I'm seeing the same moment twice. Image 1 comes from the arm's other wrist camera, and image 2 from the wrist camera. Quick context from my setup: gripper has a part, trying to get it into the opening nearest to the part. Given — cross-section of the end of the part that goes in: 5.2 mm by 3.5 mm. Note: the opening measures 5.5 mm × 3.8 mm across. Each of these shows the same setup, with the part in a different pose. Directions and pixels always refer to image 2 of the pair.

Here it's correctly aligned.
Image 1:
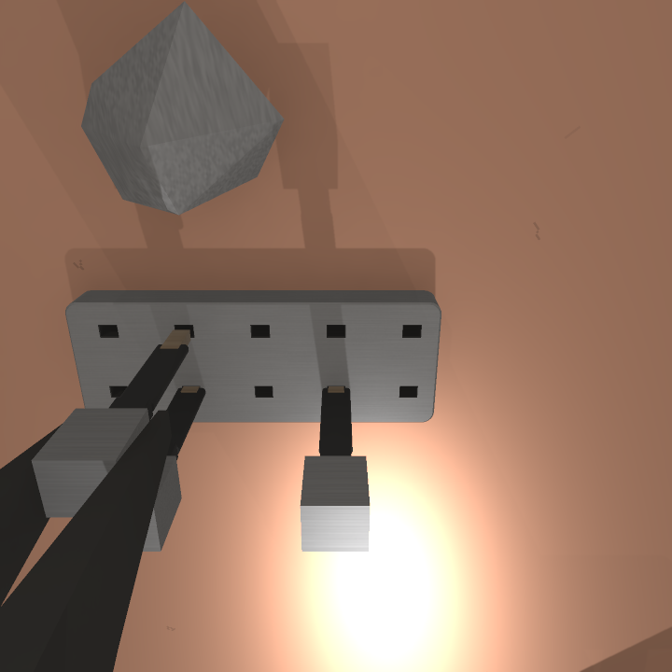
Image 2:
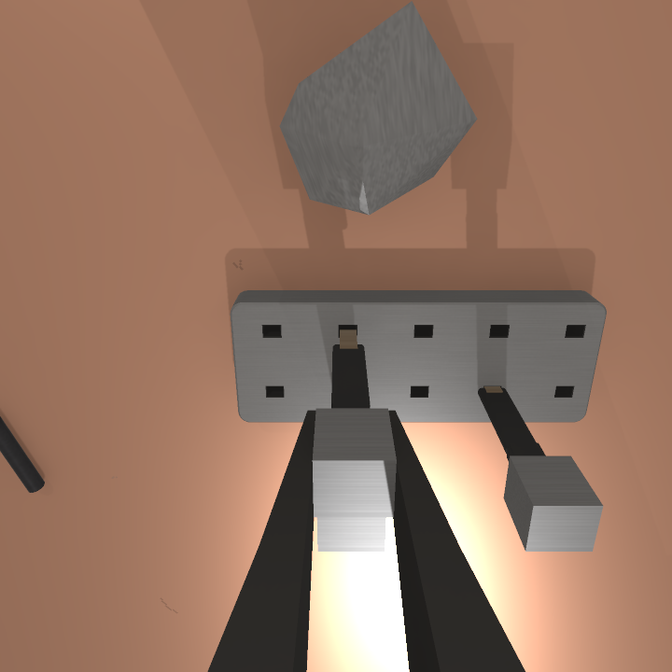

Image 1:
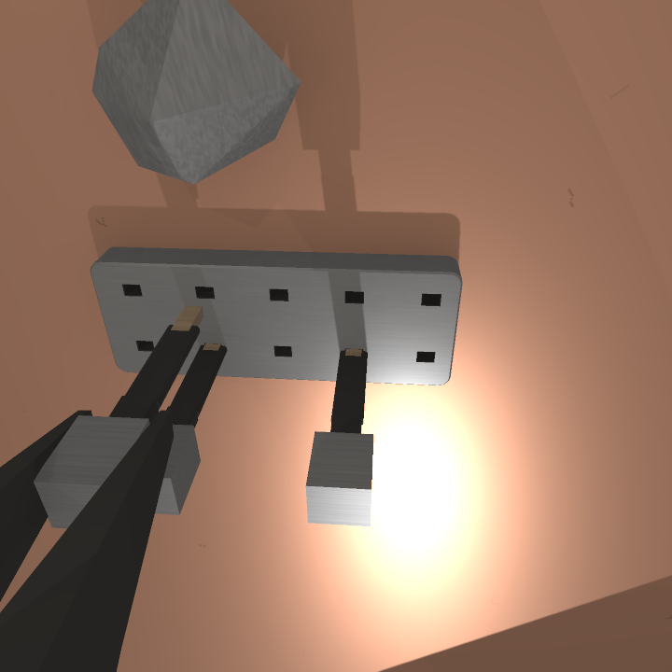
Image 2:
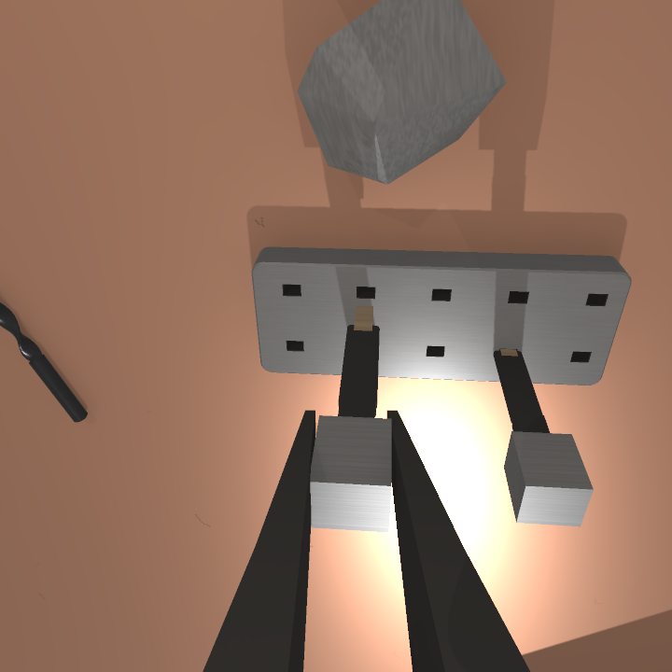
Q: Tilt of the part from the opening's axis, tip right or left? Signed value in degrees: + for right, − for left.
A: 0
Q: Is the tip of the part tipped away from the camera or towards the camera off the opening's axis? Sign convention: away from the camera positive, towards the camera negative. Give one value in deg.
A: 0
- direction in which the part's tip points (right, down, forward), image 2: [0.08, -0.55, 0.83]

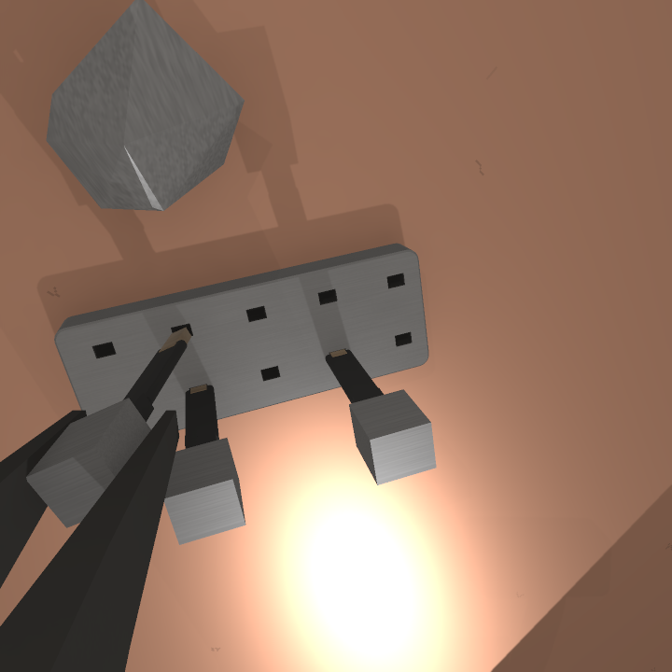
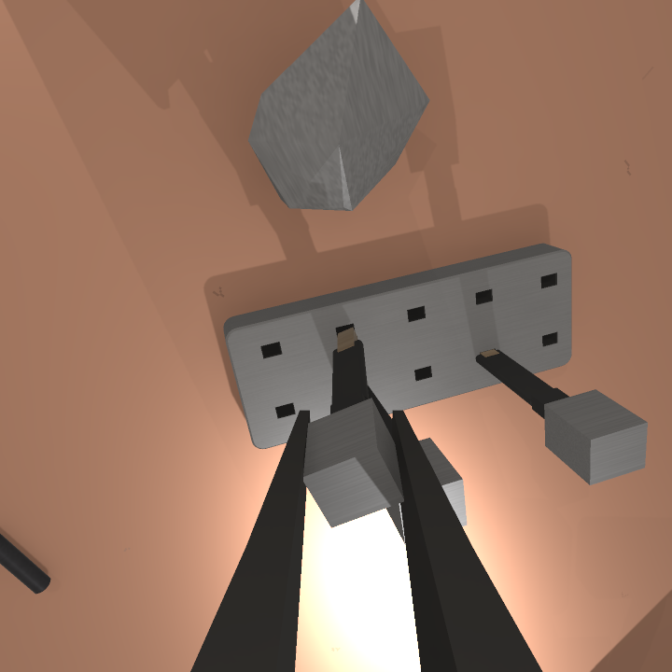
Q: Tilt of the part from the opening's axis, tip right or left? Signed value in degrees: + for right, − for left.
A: +14
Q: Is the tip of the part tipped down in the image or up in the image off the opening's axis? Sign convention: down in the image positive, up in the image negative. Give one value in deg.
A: -3
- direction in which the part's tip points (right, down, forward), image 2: [0.00, -0.40, 0.92]

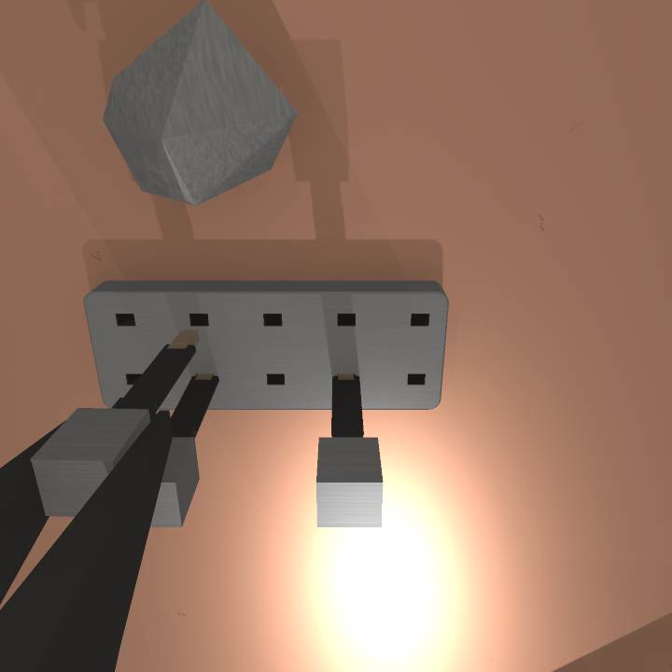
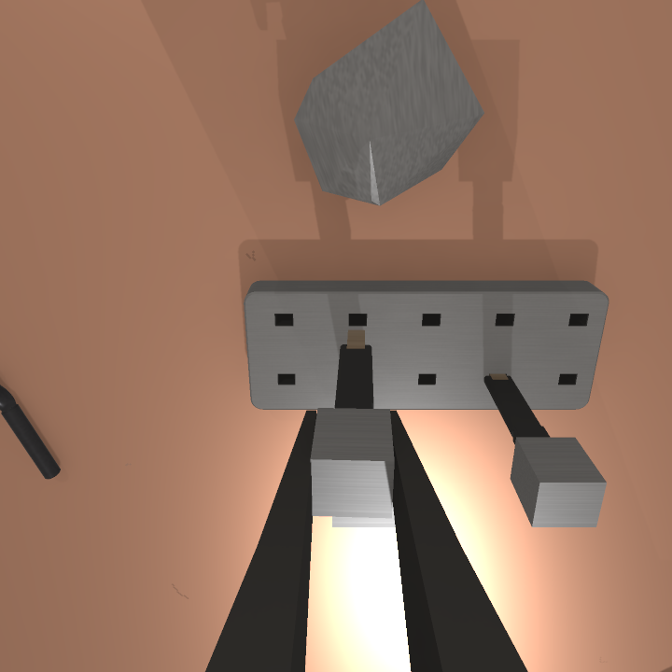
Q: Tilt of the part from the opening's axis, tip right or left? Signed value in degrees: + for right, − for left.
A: +2
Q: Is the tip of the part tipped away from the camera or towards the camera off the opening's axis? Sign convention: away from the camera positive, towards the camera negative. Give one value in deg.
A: 0
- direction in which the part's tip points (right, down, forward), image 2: [0.04, -0.40, 0.92]

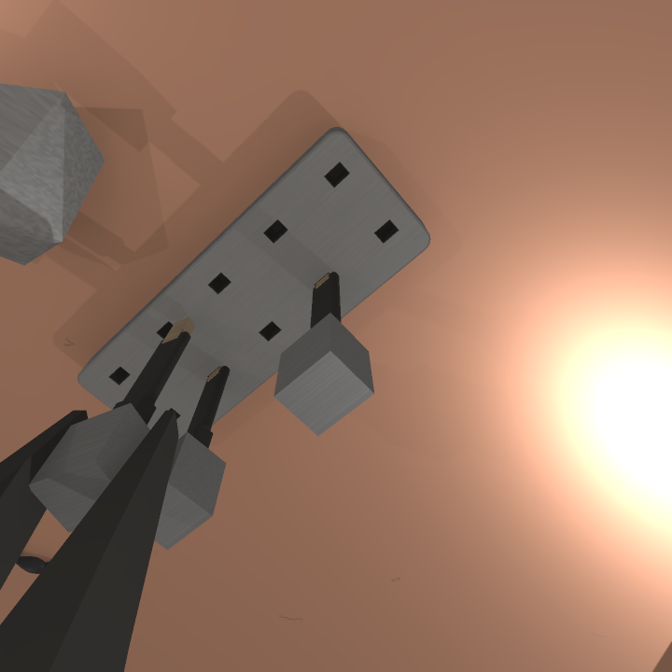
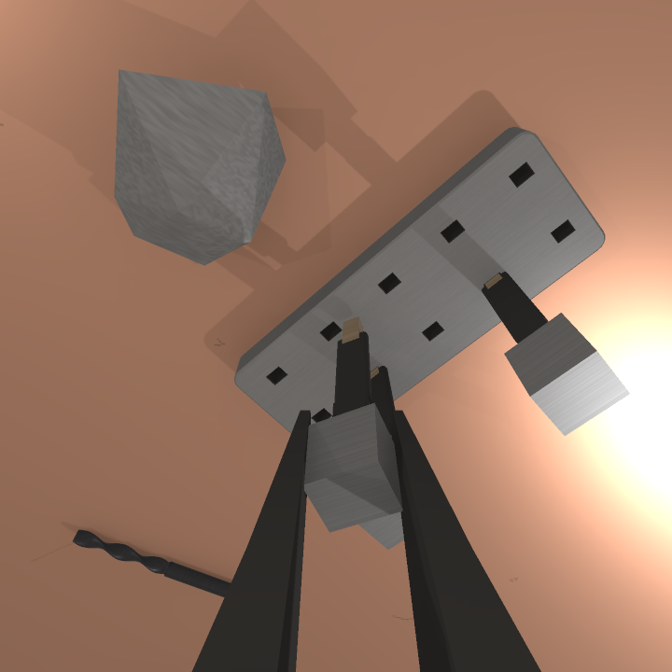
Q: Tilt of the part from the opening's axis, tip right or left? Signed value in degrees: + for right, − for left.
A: +2
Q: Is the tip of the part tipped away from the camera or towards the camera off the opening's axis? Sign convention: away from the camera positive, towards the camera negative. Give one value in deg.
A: -2
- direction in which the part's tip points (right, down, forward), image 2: [0.02, -0.47, 0.88]
